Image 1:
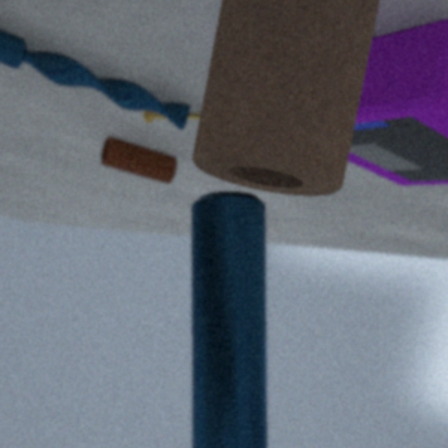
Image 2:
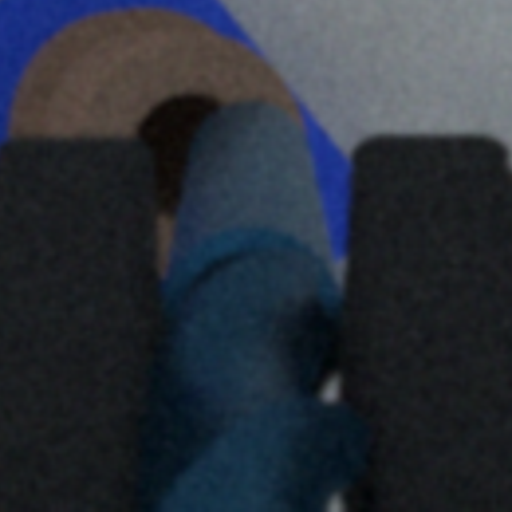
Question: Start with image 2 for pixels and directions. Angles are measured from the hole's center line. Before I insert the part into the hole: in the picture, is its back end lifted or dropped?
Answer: Dropped
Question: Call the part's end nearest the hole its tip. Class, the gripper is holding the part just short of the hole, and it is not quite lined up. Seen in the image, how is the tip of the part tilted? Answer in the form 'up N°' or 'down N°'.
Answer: up 5.3°
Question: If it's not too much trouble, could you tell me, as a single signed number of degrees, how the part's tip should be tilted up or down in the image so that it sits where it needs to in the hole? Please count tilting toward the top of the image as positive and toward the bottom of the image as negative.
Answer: -5.3°
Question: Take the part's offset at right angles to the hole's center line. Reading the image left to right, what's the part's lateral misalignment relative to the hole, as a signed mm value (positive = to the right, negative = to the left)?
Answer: +4 mm
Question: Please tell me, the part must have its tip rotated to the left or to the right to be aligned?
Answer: To the left.
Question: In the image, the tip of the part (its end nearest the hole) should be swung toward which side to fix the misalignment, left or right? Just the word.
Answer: left
